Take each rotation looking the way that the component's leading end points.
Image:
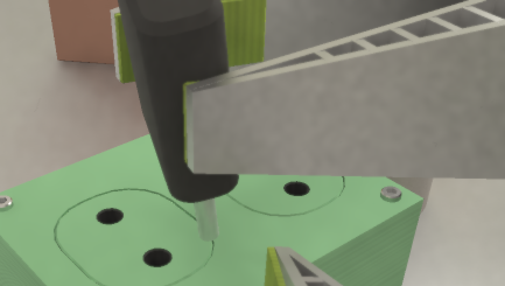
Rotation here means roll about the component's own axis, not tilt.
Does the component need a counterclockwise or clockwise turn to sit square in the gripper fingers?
counterclockwise

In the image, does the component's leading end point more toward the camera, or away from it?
away

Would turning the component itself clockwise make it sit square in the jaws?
no
